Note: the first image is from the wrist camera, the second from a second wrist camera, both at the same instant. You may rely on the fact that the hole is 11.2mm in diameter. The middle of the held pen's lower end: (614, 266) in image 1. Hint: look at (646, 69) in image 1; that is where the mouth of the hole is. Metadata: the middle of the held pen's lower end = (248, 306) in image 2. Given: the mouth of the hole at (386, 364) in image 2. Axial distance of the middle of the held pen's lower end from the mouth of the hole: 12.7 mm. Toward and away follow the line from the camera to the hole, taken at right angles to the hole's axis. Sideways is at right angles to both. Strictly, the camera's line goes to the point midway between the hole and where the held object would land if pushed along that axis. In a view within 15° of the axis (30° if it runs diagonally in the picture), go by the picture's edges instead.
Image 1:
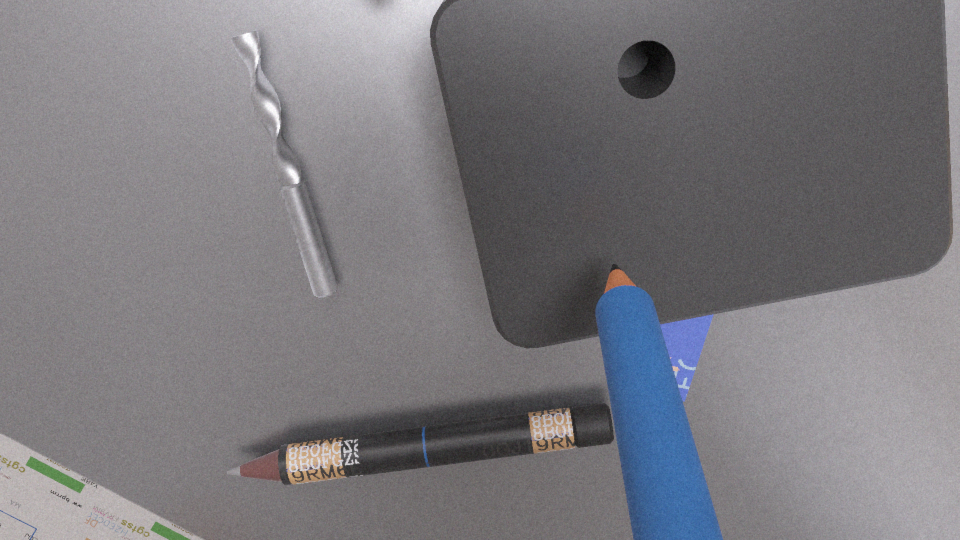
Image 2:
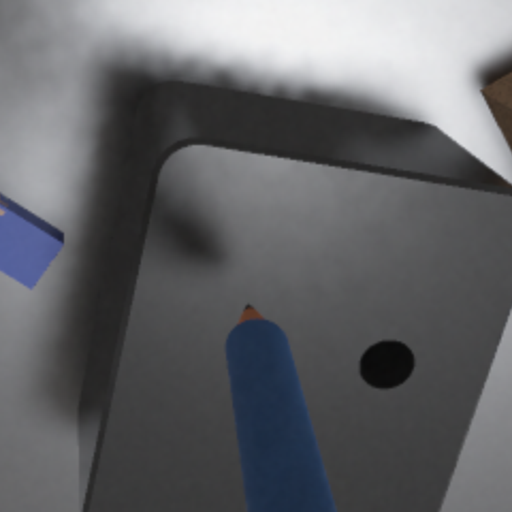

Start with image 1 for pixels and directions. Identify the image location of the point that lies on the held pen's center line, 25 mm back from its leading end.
(629, 330)

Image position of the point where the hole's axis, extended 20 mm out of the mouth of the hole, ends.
(665, 85)

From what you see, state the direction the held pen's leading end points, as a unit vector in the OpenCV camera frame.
[0.03, -0.44, 0.90]

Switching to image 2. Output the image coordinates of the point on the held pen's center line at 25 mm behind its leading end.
(260, 364)

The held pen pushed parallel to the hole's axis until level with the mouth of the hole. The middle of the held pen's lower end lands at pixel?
(237, 279)

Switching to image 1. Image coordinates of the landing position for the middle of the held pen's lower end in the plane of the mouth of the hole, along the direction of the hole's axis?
(606, 245)

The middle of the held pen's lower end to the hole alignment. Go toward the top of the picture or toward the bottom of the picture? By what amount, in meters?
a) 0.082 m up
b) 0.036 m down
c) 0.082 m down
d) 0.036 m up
d

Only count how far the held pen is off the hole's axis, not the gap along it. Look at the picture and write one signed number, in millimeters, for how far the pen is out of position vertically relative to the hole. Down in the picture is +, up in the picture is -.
+36 mm

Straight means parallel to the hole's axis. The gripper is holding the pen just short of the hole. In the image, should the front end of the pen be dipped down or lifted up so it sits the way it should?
down

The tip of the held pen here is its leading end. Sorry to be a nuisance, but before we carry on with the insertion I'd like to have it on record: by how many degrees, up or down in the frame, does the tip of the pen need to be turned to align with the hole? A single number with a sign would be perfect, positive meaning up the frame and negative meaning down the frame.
-6°

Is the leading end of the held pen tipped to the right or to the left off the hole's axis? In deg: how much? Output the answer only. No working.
1° right

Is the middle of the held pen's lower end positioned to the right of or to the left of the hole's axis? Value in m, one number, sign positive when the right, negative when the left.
-0.006

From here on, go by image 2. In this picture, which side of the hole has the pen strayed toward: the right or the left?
It has strayed toward the left.
